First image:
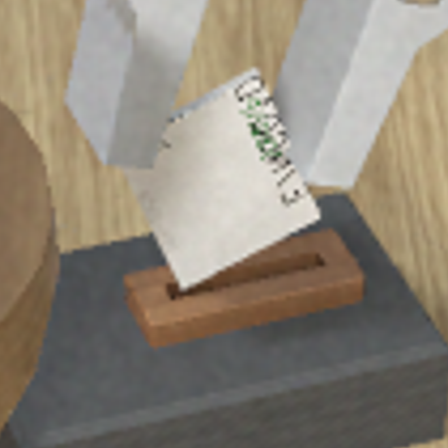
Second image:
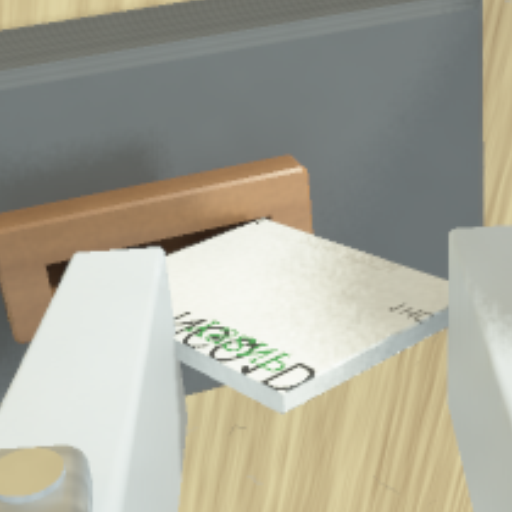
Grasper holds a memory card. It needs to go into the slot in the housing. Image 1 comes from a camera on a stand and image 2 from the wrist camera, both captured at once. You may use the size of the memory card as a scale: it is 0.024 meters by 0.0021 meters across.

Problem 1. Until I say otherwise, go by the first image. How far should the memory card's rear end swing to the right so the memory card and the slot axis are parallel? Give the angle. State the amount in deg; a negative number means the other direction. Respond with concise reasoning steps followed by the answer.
Leading end at [249, 250]
30 mm back along its center line: [188, 119]
If it were straight, that would be at [254, 87]
The difference has a component of 64.7 px to the left
At about 6.83 px/mm, that's 64.7 / 6.83 = 9.5 mm
Its rear end leans asin(9.5 / 30) = 18° that way, so its leading end points to the right
=> 18
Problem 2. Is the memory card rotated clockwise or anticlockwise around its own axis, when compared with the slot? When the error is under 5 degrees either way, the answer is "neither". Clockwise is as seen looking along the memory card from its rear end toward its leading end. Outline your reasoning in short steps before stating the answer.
Across its leading end, its midline runs from [180, 286] to [318, 214]
Matched to the slot, that would run from [181, 287] to [318, 213]
So it's rolled about 1° clockwise
=> neither
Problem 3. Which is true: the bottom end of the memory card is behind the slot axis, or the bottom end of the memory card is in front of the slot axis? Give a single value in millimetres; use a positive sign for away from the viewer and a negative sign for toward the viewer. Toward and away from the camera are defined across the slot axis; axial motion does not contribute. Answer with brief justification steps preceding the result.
The first image: leading end at [249, 250], slot at [244, 274]
The second image: leading end at [176, 261], slot at [164, 255]
Let g be the gap along the axis, d the offset away from the first image's camera, and s the offset to the right in the first image
s ≈ 0.7 mm
In the first image it looks 3.8 mm out along the axis: 0.79 g + 0.61 d = 3.8
In the second image it looks 0.8 mm across the axis (right is positive): -0.68 d - 0.74 s = 0.8
Solving: g = 6.3 mm, d = -1.9 mm
=> -1.9
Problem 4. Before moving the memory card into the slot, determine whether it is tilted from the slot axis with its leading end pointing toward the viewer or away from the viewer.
Away
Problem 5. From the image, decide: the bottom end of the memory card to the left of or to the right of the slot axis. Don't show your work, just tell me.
Right
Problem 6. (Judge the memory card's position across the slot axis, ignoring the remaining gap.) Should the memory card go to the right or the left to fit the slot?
It should go to the left.
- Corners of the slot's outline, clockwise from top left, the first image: [162, 284], [316, 250], [326, 265], [171, 299]
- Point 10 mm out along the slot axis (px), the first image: [246, 223]
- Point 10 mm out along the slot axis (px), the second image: [187, 292]
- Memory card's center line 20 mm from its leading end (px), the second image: [298, 311]
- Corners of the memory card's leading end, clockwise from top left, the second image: [76, 290], [262, 217], [264, 235], [80, 308]
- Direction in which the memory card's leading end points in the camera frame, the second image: [-0.67, -0.27, 0.69]
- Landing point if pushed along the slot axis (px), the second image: [162, 239]
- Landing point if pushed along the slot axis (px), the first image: [248, 282]
